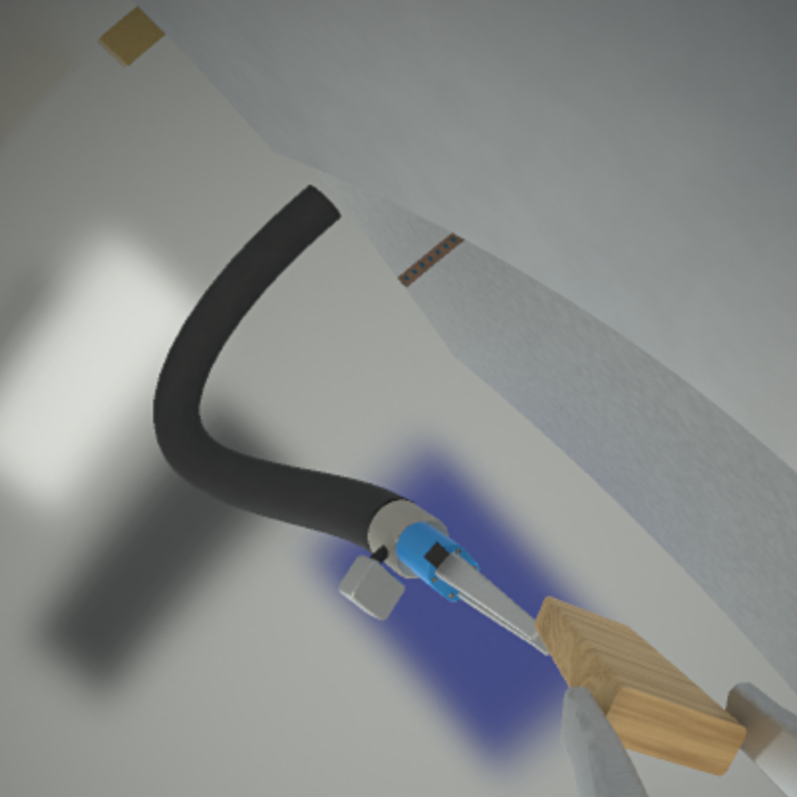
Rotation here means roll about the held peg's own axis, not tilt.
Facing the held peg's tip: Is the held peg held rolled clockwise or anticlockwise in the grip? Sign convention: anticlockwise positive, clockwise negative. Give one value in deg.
+19.5
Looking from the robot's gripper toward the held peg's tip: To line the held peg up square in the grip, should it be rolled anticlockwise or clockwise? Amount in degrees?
Anticlockwise, 19.5°
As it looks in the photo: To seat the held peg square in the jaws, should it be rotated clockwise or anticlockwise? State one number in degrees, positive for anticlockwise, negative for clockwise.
+19.5
